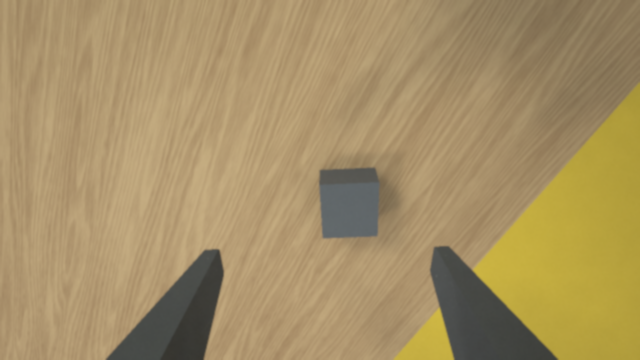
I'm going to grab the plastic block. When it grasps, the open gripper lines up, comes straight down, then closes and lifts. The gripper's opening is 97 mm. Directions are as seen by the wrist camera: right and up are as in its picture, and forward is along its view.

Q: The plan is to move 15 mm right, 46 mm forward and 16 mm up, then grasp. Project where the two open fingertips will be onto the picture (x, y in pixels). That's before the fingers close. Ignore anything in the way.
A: (268, 217) and (433, 214)

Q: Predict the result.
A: The fingers miss it, and close on air.

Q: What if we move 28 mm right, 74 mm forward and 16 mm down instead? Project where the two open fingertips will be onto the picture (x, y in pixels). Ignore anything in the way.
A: (293, 260) and (439, 259)

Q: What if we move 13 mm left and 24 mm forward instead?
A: (210, 250) and (393, 248)

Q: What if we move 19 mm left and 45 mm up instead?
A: (182, 164) and (391, 161)

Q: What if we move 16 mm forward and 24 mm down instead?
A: (230, 301) and (422, 299)
